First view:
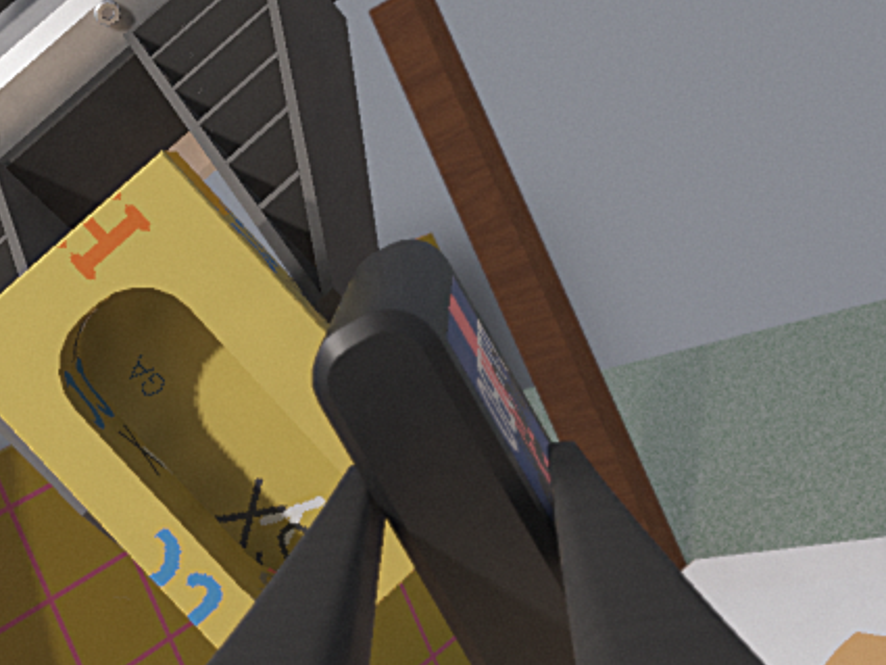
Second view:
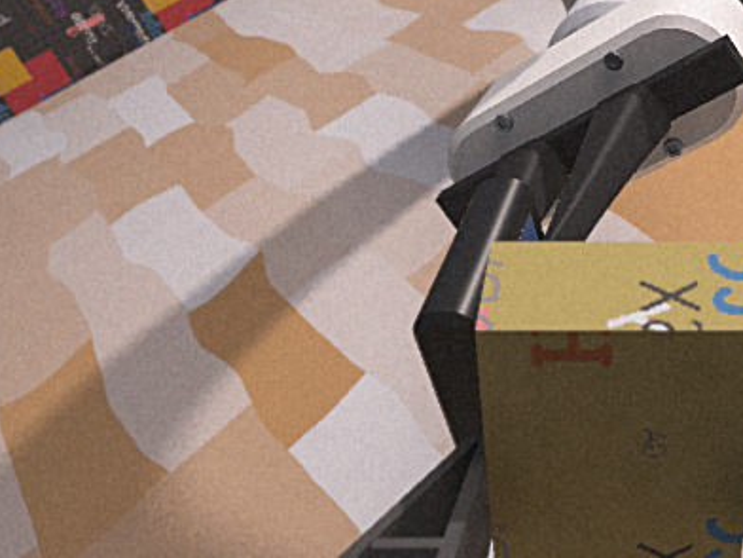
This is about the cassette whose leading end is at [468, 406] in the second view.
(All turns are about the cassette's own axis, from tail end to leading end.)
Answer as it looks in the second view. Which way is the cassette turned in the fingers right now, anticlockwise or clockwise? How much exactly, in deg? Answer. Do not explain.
clockwise, 23°
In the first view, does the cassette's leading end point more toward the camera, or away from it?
away
